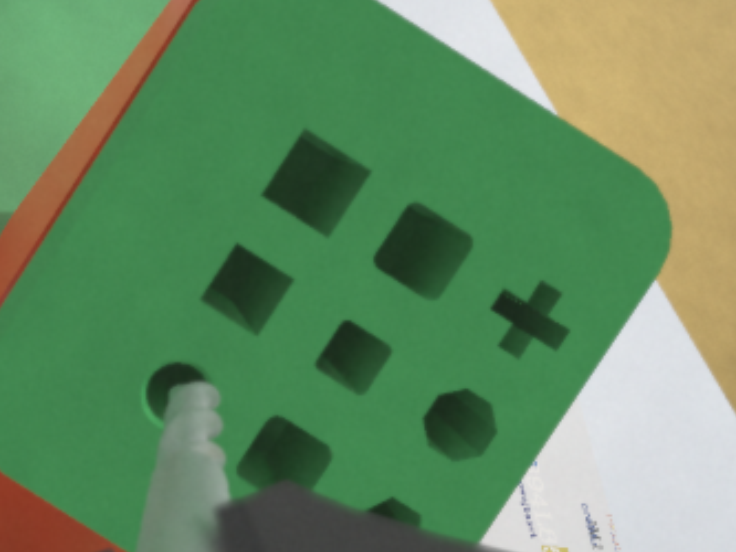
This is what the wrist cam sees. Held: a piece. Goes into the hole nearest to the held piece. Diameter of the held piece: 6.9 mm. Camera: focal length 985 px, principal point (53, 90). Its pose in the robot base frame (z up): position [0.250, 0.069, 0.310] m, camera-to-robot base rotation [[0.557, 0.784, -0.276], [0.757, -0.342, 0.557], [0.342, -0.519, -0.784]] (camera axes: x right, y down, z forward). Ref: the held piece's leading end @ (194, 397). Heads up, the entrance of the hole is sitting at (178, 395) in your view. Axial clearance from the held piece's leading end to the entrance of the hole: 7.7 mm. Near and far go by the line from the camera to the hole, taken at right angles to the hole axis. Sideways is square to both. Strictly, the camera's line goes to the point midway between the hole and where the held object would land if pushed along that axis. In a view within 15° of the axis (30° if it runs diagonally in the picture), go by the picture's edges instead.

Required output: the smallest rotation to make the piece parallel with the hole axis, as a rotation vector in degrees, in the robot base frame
[-1, 10, 8]
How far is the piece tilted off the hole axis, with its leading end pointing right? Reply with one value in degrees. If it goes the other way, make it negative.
4
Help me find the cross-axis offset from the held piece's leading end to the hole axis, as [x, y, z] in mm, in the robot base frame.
[1.2, -1.8, -1.8]
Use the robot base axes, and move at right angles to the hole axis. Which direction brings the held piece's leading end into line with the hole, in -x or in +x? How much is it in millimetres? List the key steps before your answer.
Move right ≈ -2.1 mm, along [0.26, 0.82, 0.51]
Move away from the camera ≈ 1.8 mm, along [0.92, -0.04, -0.39]
x: -2.1 × 0.26 + 1.8 × 0.92 = 1.1 mm
So: +x, 1.1 mm
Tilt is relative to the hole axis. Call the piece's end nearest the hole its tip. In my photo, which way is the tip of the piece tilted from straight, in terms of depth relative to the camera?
Away from the camera
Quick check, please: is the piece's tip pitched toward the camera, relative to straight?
No
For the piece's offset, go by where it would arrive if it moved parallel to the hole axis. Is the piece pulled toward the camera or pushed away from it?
pulled
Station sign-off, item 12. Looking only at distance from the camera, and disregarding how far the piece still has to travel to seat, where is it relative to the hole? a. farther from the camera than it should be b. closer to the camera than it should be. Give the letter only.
b
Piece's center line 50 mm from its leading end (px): (188, 498)
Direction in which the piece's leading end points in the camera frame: [0.15, 0.13, 0.98]
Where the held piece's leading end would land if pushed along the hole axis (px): (187, 378)
